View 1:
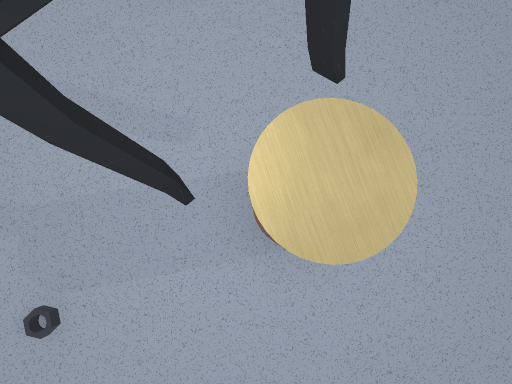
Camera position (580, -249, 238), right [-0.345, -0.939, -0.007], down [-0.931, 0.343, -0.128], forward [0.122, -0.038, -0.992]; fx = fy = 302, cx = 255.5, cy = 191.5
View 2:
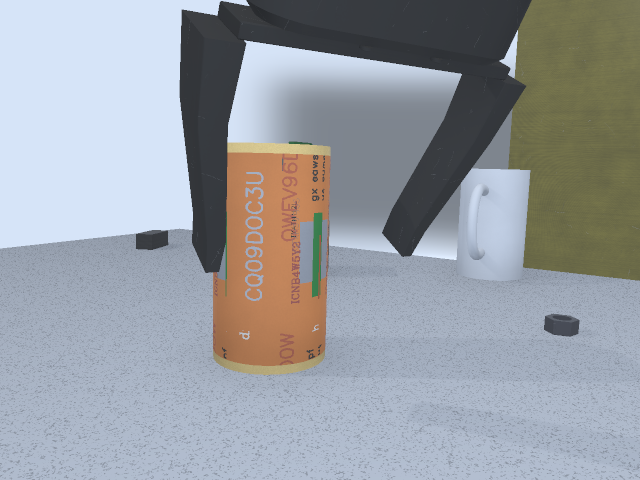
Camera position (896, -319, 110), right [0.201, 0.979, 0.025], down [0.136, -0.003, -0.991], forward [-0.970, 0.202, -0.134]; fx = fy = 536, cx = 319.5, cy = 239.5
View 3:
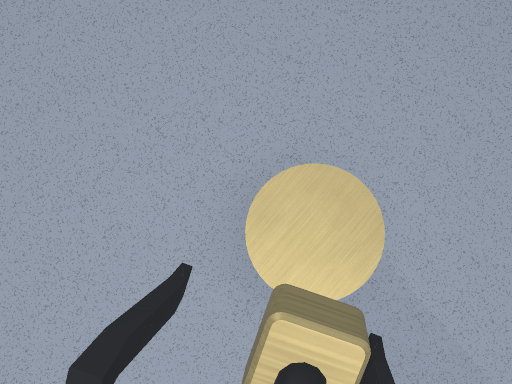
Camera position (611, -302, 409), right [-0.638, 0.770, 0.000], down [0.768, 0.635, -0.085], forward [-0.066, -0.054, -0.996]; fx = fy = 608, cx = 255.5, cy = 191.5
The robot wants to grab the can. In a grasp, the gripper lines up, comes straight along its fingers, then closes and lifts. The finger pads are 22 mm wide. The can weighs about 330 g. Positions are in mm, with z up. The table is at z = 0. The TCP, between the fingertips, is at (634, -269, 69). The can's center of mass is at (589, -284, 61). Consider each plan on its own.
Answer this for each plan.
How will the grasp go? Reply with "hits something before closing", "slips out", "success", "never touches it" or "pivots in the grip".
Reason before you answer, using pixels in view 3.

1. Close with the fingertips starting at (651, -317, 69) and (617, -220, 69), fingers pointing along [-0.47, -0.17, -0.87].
Open fingertips: (187, 282) and (363, 347)
Their height above the table: 69 mm
Way in: clear.
Between the pads: nothing. They close 6 mm to the side of it.
Answer: never touches it

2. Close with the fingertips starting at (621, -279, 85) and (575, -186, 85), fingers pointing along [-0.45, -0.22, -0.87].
Open fingertips: (277, 286) and (468, 331)
Their height above the table: 85 mm
Way in: a finger hits the can at (278, 290).
Answer: hits something before closing

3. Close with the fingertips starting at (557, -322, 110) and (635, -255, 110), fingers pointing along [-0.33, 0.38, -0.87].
Open fingertips: (294, 132) and (298, 343)
Their height above the table: 110 mm
Way in: clear.
The fingers overlap it by 20 mm from their tips.
Width at the pads: 65 mm
Once gripped, the pads press on it head-on.
Weight: about 330 g
Center of mass: (304, 234)
The pads can hold that.
Answer: success

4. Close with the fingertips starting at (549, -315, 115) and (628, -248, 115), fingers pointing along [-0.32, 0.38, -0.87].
Open fingertips: (316, 129) and (320, 343)
Their height above the table: 115 mm
Way in: clear.
The fingers overlap it by 14 mm from their tips.
Width at the pads: 65 mm
Once gripped, the pads press on it head-on.
Weight: about 330 g
Center of mass: (304, 234)
The pads can hold that.
Answer: success
